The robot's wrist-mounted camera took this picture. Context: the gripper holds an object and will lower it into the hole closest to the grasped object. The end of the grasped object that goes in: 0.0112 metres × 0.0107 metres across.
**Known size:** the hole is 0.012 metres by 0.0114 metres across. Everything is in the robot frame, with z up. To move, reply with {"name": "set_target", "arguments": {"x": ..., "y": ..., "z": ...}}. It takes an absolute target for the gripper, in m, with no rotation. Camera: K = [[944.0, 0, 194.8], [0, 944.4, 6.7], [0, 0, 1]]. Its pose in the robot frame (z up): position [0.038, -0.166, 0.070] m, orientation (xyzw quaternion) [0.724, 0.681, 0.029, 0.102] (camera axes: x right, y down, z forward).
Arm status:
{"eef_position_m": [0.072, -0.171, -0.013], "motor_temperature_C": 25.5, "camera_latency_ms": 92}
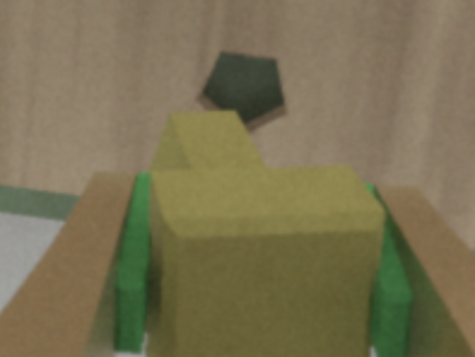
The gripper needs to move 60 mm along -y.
{"name": "set_target", "arguments": {"x": 0.072, "y": -0.231, "z": -0.013}}
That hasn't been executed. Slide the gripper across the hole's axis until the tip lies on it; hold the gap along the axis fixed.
{"name": "set_target", "arguments": {"x": 0.073, "y": -0.168, "z": -0.013}}
